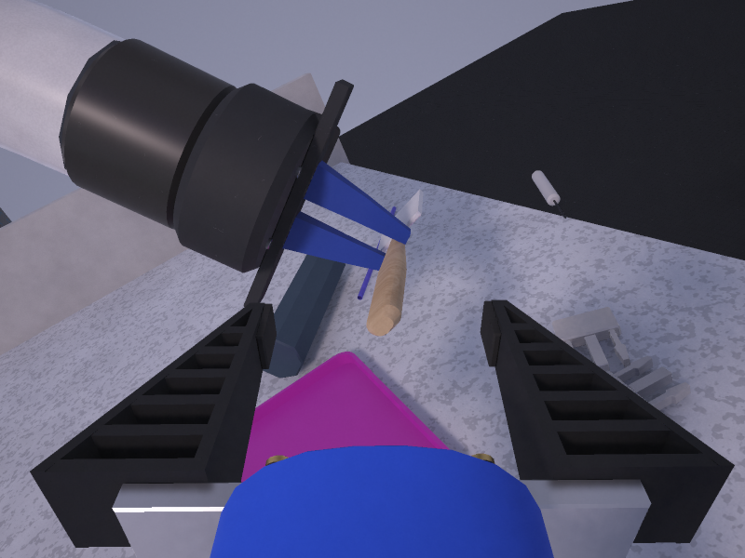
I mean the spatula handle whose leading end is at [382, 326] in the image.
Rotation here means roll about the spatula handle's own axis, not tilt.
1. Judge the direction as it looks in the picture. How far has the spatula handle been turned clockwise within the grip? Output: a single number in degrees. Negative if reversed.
16
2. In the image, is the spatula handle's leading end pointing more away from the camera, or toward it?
toward
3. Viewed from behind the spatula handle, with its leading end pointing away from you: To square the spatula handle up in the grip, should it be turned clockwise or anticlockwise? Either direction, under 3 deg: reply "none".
clockwise
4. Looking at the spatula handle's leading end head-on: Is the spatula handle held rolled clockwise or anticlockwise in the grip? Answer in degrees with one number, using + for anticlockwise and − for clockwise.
-16
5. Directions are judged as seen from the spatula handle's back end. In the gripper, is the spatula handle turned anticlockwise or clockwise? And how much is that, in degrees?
16 deg anticlockwise
